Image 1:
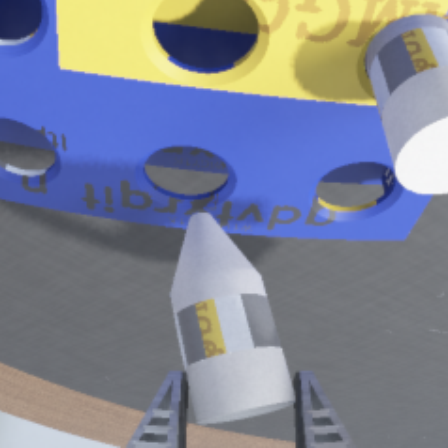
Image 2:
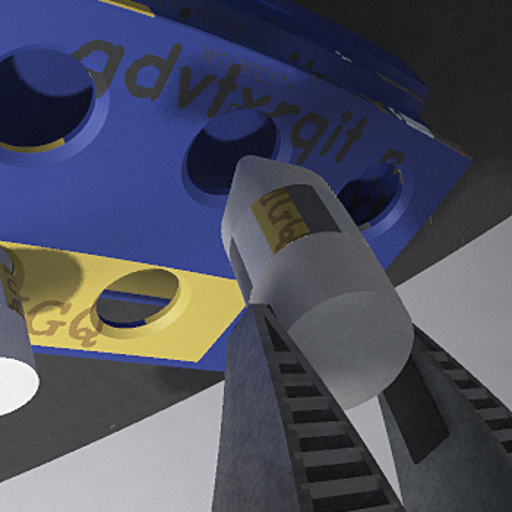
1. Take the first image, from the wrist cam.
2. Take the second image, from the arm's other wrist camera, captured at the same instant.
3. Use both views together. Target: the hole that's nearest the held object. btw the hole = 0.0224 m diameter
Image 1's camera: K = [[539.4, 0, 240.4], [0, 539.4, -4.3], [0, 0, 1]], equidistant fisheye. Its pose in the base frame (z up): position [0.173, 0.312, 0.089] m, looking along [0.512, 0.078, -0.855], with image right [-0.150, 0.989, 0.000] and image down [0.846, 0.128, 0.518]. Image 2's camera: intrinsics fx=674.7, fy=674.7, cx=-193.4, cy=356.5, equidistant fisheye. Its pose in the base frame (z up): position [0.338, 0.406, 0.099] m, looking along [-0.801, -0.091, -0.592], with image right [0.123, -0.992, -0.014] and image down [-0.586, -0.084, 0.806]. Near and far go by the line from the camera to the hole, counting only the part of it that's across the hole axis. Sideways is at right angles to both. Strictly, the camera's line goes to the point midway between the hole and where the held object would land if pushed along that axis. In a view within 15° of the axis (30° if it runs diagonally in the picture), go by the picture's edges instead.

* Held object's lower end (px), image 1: [200, 217]
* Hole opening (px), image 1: [185, 179]
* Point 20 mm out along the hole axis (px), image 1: [179, 244]
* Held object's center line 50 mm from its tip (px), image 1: [246, 410]
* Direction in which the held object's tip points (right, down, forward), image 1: [-0.23, -0.63, 0.74]
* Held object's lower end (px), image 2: [249, 167]
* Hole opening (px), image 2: [238, 159]
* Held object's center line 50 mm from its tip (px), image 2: [342, 352]
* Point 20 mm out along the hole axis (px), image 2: [281, 229]
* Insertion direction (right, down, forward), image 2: [0.01, -0.81, 0.59]
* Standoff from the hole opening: 9 mm
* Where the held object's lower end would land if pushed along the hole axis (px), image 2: [230, 139]
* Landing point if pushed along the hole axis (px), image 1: [202, 190]

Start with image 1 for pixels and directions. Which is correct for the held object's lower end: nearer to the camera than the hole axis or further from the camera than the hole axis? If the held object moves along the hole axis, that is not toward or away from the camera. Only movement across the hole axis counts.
Further

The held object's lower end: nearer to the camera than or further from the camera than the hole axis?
Further

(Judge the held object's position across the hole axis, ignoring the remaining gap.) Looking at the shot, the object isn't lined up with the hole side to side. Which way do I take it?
Left

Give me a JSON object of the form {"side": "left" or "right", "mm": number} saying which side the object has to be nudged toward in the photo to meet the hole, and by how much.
{"side": "left", "mm": 4}

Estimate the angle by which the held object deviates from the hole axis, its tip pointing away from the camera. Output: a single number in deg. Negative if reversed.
-7.6

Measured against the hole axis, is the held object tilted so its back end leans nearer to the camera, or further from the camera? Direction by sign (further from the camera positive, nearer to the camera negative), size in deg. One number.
7.6

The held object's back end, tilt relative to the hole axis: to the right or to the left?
Right

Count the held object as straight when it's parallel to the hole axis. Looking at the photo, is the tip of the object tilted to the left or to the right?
To the left.
